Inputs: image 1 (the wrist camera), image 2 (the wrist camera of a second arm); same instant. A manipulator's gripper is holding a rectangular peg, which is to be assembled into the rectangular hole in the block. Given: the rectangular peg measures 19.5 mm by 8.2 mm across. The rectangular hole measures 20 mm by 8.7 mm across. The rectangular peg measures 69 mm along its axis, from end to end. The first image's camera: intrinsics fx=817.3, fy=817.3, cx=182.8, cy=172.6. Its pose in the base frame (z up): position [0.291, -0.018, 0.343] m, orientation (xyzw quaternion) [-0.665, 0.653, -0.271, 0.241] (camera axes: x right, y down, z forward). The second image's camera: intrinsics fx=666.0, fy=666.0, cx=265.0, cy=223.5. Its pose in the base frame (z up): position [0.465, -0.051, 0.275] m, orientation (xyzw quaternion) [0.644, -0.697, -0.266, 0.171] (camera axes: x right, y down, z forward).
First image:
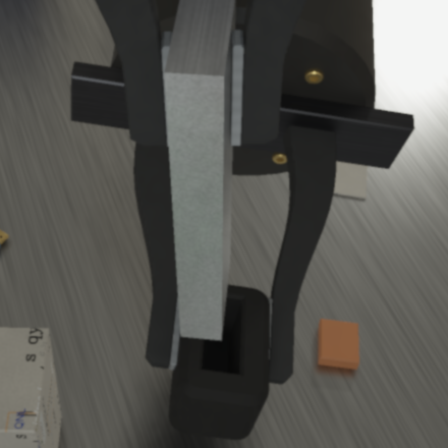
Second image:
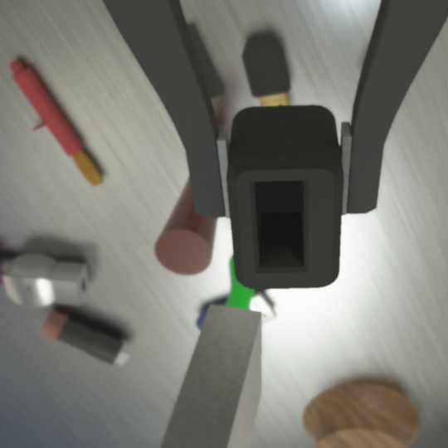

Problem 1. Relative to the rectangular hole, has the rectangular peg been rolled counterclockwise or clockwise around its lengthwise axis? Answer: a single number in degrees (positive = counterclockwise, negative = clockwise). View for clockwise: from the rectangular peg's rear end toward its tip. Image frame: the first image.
-3
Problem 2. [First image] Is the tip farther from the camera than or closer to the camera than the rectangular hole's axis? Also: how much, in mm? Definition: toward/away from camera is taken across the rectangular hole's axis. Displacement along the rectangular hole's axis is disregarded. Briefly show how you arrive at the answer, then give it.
The first image: tip at x=206, y=297, rectangular hole at x=223, y=331
The second image: tip at x=237, y=350, rectangular hole at x=280, y=228
Let g be the gap along the axis, d the offset away from the first image's camera, and s the offset to the right in the first image
s ≈ -5.8 mm
In the first image it looks 5.4 mm out along the axis: 0.53 g + 0.85 d + 0.02 s = 5.4
In the second image it looks 19.7 mm out along the axis: 0.61 g - 0.78 d + 0.15 s = 19.7
Solving: g = 23.4 mm, d = -8.1 mm
Final answer: closer, 8.1 mm
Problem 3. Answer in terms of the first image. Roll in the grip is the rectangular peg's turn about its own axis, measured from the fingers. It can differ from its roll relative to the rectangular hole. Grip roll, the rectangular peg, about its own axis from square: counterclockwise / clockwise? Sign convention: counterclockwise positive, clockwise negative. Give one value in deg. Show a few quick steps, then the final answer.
Across its tip, its midline runs from x=186, y=295 to x=226, y=299
Square in the fingers, that would run from x=186, y=297 to x=226, y=297
So it's rolled about 7° clockwise
Final answer: -7
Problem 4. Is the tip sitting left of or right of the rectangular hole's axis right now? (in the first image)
left
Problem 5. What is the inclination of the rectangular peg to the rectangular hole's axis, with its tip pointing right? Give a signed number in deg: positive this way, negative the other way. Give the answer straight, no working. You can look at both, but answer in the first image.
9
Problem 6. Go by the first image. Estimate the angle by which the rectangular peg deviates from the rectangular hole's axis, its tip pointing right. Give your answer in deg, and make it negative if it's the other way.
9
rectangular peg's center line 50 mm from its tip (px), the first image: x=203, y=124
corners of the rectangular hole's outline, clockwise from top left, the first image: x=207, y=293, x=242, y=298, x=240, y=373, x=202, y=367
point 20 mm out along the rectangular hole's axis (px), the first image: x=239, y=284
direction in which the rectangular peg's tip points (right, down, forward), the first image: [0.03, 0.67, 0.74]
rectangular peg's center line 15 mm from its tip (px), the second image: x=215, y=428
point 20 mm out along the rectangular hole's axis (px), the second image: x=281, y=305
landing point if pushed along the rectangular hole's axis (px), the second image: x=242, y=257
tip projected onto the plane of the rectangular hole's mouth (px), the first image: x=190, y=352
